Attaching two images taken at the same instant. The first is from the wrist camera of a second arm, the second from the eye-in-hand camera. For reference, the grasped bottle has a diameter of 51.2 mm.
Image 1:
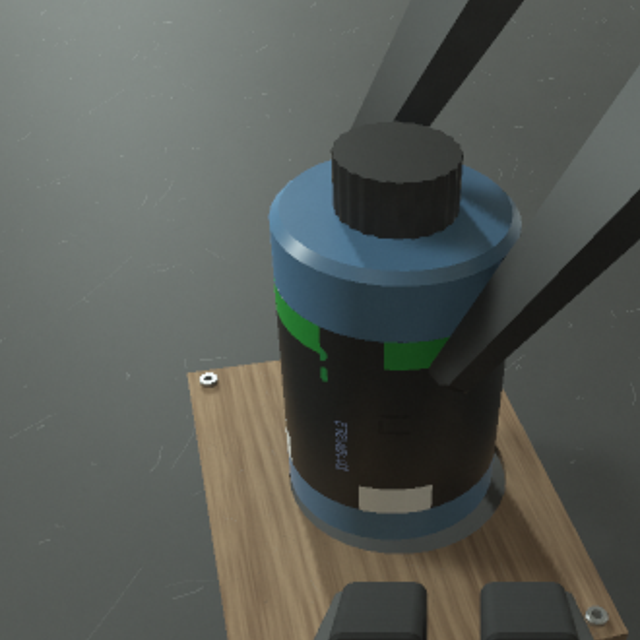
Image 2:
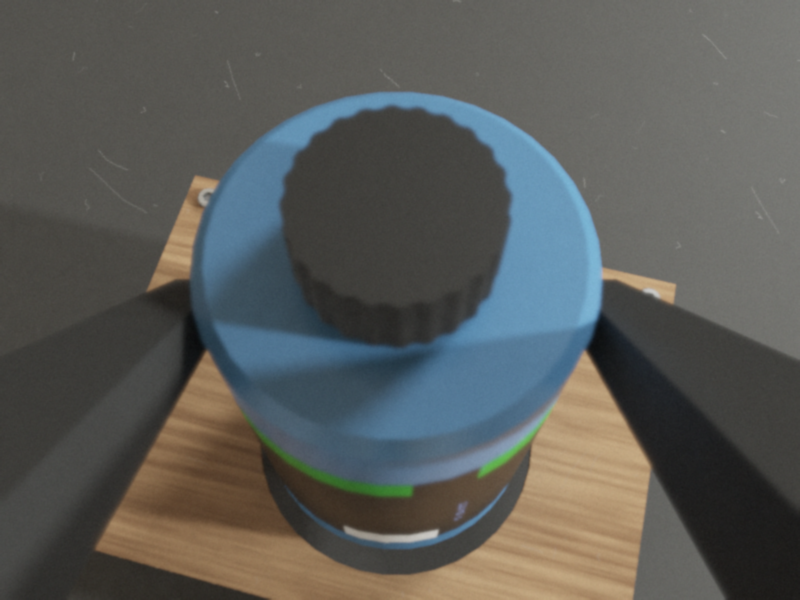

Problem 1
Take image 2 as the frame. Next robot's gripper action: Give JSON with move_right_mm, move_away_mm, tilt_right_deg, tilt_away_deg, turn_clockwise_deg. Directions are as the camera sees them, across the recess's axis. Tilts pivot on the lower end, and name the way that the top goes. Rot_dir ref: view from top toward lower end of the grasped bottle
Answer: {"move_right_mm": 0.0, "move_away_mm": -2.1, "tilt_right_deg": 0, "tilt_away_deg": 0, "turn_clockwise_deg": 0}
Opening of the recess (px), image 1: (398, 470)
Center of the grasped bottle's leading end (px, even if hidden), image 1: (391, 468)
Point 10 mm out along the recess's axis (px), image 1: (399, 442)
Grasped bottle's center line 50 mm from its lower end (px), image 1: (394, 308)
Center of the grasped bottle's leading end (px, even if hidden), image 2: (396, 421)
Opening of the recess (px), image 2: (395, 433)
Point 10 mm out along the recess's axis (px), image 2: (395, 420)
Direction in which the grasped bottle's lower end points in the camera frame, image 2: [0.00, 0.40, 0.91]
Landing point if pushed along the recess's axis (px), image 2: (396, 423)
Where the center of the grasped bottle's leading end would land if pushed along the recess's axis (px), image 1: (391, 472)
